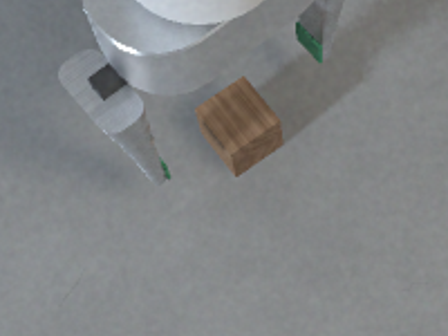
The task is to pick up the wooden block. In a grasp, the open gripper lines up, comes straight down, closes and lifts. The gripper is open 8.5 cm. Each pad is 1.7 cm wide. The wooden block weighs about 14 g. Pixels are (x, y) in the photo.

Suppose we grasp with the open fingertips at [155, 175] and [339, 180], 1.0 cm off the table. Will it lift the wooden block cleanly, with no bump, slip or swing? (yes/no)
no
